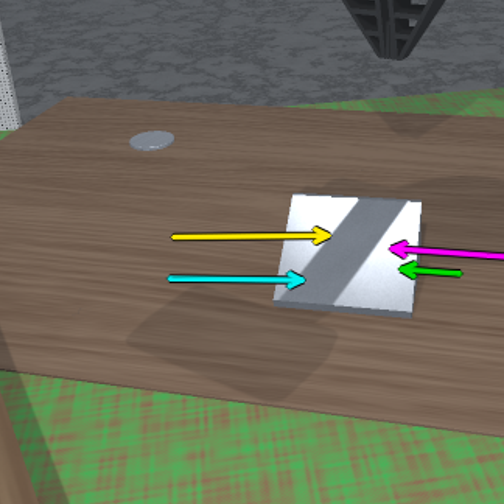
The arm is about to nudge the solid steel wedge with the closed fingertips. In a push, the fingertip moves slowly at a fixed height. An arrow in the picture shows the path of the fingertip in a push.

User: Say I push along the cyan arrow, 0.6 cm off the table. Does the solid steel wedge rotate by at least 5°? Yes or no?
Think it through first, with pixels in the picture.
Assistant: The push goes from [170, 278] to [301, 280].
In the picture, it goes mostly right.
The center of mass is at [351, 254]. Projected to the push's height, it's at [351, 263].
The push's line passes below the center of mass.
Pushing right, below the center of mass, turns it counterclockwise.
Answer: Yes
